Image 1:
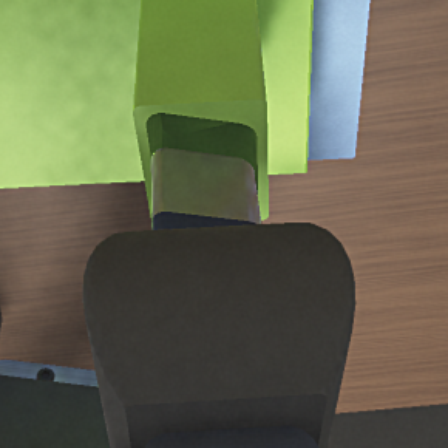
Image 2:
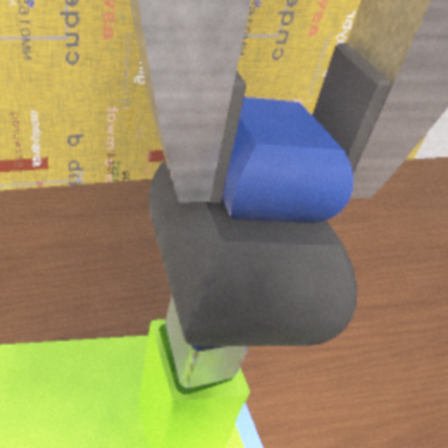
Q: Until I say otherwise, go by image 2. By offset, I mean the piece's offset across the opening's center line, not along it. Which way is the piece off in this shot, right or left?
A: It's off to the right.
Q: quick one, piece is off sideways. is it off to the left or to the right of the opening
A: to the right
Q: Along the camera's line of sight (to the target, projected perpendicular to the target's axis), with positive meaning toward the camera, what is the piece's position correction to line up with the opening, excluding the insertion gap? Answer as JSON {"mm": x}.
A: {"mm": -2.8}
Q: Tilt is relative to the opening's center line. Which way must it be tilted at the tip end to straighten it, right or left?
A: right
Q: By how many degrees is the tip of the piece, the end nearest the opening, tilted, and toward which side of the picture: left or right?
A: 2° to the left
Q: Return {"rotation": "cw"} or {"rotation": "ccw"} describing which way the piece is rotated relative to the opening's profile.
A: {"rotation": "cw"}
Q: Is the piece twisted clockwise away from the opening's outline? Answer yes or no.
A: Yes
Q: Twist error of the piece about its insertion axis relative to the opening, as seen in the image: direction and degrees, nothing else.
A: clockwise 3°
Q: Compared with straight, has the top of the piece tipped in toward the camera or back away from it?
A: It has tipped 2 degrees back away from the camera.
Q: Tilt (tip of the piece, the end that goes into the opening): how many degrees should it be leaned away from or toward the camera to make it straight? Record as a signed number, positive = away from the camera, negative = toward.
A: 2°
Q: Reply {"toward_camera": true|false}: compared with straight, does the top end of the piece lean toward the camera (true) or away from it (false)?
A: {"toward_camera": false}
